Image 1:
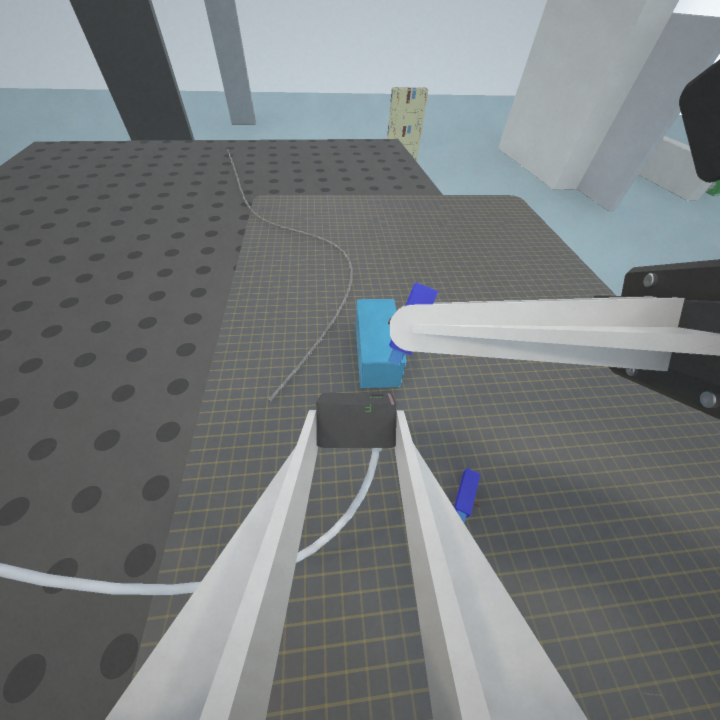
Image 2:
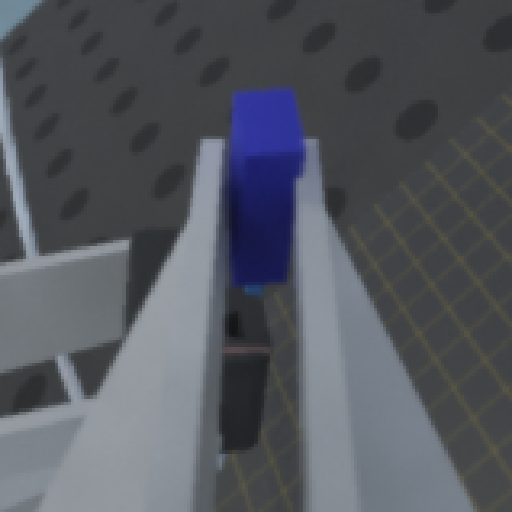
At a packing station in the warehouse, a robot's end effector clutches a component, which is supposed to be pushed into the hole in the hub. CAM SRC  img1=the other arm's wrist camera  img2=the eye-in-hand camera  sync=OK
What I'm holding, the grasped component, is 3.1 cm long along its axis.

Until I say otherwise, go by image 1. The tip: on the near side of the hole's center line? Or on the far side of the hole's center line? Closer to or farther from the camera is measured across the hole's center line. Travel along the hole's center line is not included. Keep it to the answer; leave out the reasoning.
Far side

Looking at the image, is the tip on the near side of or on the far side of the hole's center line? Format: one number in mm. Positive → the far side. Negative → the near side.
0.7

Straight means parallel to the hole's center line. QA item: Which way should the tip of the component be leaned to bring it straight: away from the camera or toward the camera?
The tip should be leaned 4.1° toward the camera.

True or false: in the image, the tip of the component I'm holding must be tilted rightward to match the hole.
True

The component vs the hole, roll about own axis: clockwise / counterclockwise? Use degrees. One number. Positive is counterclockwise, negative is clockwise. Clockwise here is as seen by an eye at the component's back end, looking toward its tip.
0.8
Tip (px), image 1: (394, 363)
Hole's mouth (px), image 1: (377, 395)
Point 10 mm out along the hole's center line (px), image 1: (377, 369)
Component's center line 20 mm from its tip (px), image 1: (414, 314)
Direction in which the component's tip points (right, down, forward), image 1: [-0.36, 0.91, 0.19]
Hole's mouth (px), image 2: (233, 325)
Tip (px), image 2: (251, 279)
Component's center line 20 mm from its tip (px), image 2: (262, 182)
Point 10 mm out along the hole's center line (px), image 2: (240, 263)
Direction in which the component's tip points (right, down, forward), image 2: [-0.07, 0.71, 0.70]
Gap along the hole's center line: 12.4 mm
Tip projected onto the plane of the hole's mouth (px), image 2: (241, 358)
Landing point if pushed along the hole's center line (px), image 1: (393, 395)

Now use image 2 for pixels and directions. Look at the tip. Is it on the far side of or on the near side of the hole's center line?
Near side

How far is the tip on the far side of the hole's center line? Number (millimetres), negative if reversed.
-6.1
